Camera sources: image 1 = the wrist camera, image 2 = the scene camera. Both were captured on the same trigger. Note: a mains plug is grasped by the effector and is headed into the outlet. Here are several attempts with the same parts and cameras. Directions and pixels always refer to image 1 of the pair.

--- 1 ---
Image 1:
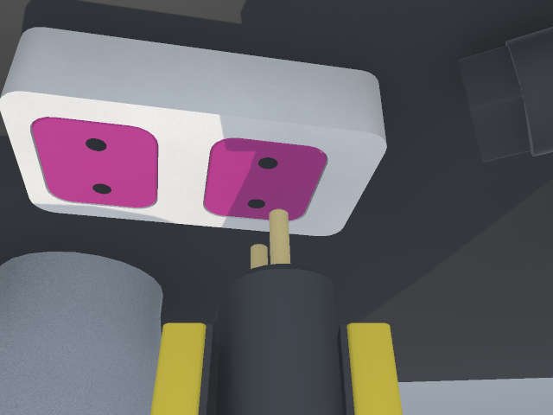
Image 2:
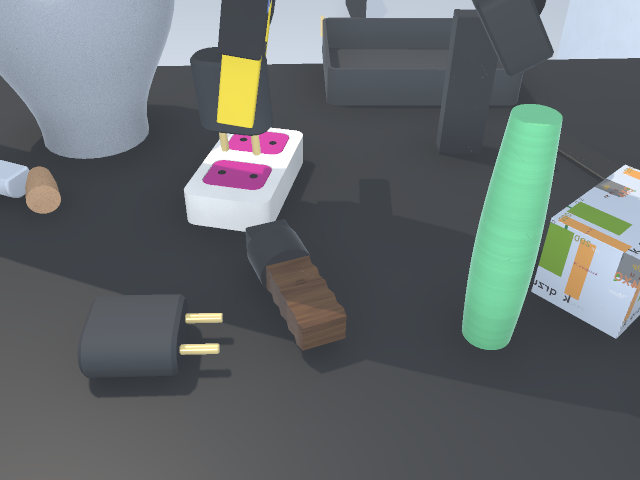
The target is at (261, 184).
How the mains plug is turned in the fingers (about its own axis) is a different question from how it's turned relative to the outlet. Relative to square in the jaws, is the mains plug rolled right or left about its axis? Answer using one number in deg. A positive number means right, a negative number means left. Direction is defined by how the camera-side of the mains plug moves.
15
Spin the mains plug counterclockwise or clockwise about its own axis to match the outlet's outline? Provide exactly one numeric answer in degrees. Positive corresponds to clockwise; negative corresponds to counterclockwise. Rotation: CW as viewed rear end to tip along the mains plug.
-5
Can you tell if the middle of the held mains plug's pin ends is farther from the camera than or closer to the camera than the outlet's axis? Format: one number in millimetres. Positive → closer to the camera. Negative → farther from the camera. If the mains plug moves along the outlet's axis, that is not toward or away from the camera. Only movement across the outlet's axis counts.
3.2
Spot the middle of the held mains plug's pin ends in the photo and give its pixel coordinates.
(268, 230)
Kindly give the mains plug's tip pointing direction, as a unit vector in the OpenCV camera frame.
[-0.03, -0.88, 0.48]
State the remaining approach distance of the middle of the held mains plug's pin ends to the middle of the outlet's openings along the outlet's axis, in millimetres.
15.6 mm

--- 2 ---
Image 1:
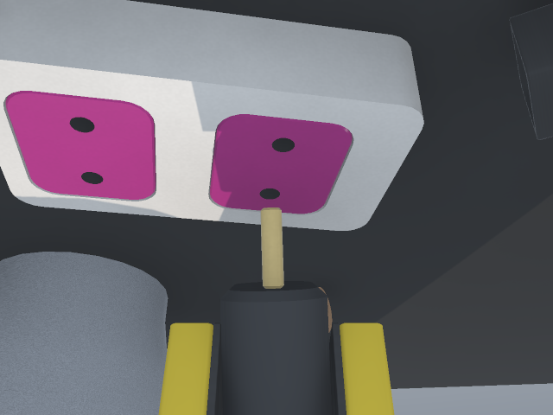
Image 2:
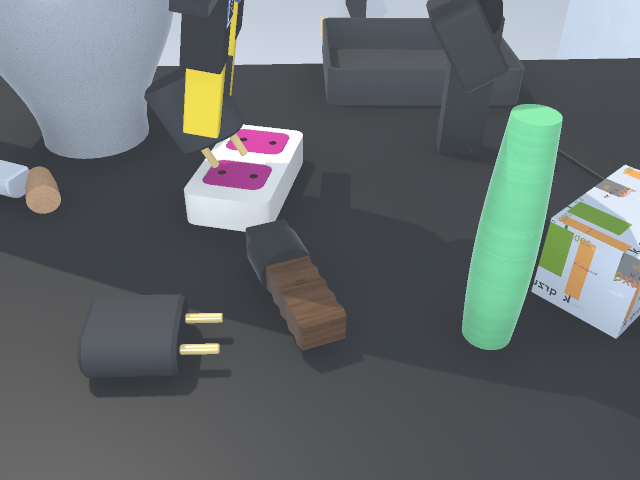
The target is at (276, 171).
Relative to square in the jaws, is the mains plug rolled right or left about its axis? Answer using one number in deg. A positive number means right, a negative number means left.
0
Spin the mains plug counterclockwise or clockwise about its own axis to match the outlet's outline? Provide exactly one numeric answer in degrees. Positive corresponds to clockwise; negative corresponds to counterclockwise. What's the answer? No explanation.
9
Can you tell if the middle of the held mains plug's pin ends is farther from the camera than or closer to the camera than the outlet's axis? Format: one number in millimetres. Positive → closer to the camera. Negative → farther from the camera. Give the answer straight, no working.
-3.7
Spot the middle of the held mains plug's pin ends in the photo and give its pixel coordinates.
(271, 211)
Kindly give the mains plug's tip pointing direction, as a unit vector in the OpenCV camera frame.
[-0.03, -1.00, 0.08]
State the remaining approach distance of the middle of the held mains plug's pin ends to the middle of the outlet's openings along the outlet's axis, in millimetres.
8.4 mm

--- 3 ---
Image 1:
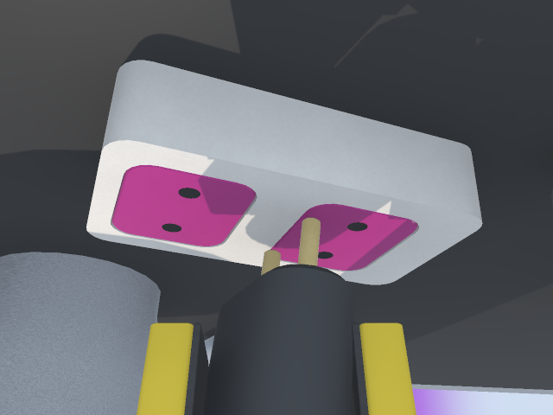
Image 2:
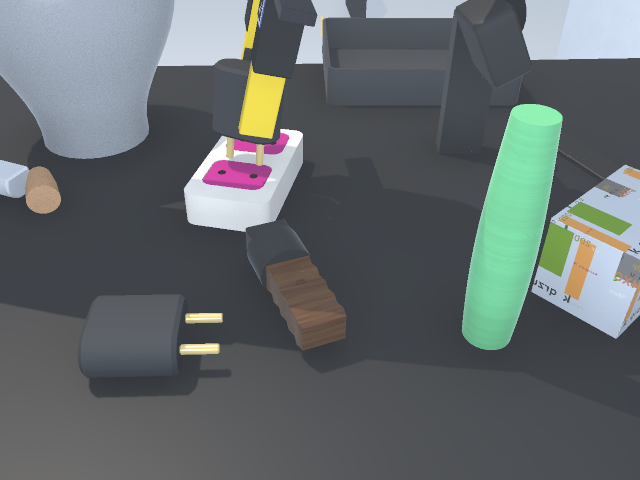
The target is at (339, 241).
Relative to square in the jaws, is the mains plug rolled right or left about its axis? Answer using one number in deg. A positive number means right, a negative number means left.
29
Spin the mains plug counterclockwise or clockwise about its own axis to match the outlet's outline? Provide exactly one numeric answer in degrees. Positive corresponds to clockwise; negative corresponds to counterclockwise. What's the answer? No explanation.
-8
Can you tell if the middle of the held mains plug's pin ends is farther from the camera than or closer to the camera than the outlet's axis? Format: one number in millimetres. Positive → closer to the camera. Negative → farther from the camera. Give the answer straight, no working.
5.4
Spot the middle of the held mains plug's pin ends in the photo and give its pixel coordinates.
(291, 237)
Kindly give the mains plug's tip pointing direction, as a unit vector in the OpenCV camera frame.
[0.11, -0.82, 0.56]
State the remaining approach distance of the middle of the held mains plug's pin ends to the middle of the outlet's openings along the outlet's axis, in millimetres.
1.4 mm

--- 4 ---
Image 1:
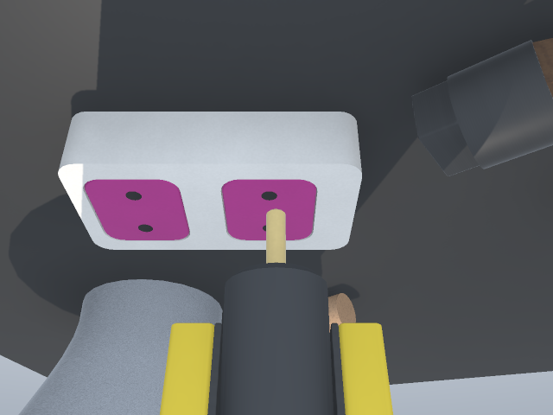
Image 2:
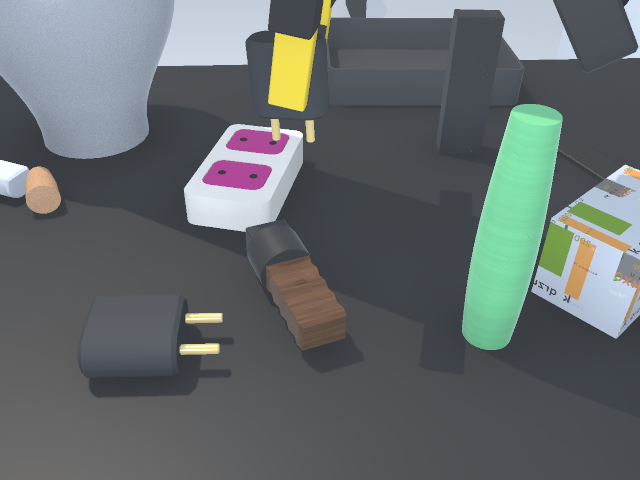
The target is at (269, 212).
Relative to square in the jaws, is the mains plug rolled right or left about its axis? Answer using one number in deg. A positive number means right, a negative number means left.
0
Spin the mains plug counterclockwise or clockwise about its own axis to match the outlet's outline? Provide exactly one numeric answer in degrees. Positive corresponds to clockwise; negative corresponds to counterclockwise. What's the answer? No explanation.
0
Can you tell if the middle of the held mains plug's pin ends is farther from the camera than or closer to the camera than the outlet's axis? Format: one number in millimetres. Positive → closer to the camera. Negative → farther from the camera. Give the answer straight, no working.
34.0
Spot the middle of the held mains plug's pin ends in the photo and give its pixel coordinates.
(275, 231)
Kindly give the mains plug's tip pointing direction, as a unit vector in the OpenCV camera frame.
[0.00, -0.87, 0.49]
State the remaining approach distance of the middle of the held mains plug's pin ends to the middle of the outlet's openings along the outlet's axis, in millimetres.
27.2 mm

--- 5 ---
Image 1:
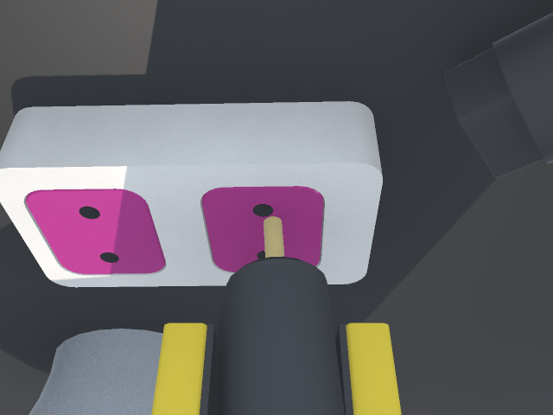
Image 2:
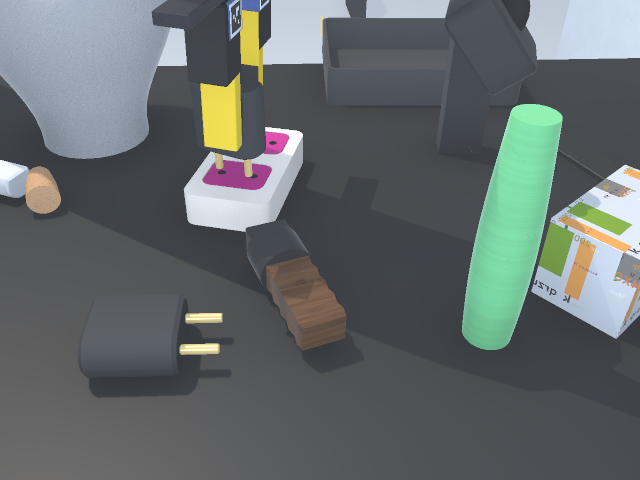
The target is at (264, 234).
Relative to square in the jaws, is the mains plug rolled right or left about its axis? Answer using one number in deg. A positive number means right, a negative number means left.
11
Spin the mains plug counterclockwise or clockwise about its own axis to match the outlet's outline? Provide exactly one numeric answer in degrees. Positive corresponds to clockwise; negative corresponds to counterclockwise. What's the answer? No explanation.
-12
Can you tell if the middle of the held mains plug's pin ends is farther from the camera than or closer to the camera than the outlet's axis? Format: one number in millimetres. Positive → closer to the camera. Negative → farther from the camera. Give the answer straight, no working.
-1.9
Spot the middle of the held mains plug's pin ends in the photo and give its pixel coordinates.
(265, 244)
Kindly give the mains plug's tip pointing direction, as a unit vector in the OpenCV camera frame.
[-0.06, -0.77, 0.64]
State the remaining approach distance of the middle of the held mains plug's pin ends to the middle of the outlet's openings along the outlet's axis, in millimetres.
1.6 mm

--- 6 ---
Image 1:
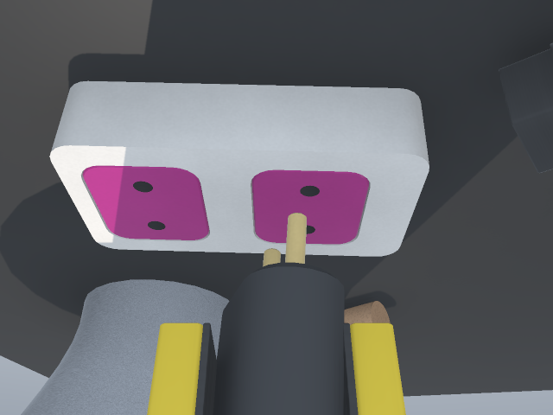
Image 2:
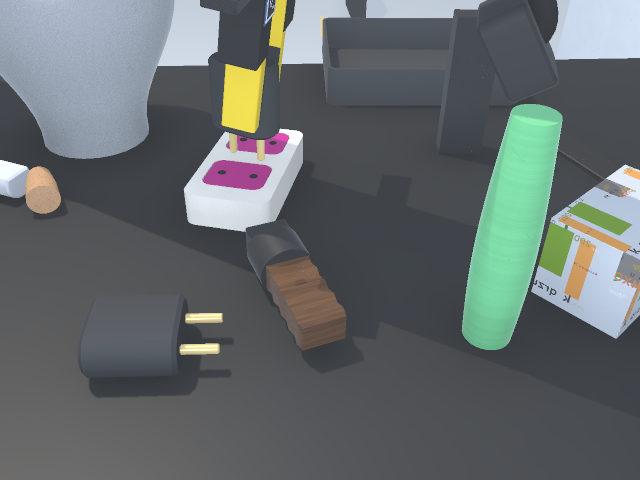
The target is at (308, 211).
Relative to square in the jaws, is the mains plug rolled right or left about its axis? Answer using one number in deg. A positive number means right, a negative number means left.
18
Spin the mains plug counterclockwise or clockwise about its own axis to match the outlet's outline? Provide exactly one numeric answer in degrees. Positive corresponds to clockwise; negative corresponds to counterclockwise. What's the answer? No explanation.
-18
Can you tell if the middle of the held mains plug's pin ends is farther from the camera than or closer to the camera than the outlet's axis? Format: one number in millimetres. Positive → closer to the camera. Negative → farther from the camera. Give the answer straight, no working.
4.5
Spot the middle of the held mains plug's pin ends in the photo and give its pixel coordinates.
(284, 234)
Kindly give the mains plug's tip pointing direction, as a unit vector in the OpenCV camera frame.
[0.07, -0.84, 0.53]
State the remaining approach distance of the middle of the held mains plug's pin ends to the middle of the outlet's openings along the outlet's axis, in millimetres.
9.6 mm
